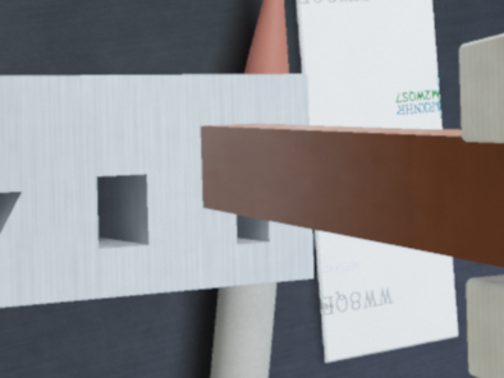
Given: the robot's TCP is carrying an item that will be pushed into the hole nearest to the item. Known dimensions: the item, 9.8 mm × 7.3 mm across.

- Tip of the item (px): (228,165)
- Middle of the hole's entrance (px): (123,211)
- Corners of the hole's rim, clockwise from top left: (96,176), (147,173), (149,245), (98,249)
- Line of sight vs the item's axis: 23°
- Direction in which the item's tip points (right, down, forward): [-0.41, 0.00, 0.91]

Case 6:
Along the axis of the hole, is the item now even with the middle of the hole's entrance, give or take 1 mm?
No
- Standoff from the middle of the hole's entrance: 37 mm
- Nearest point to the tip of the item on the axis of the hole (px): (241,224)
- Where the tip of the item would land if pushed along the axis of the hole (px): (112,162)

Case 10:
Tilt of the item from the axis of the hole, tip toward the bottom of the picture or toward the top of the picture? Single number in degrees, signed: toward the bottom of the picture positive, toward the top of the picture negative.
-2

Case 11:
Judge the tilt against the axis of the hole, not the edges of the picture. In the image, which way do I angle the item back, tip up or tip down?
Tip down

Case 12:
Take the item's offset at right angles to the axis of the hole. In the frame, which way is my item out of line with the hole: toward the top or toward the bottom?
top

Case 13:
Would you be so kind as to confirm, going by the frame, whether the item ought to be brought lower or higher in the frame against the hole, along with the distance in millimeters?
Lower, 7 mm

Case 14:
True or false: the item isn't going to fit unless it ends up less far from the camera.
False

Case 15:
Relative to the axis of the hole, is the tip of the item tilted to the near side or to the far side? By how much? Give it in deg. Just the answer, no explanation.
Far side, 5°
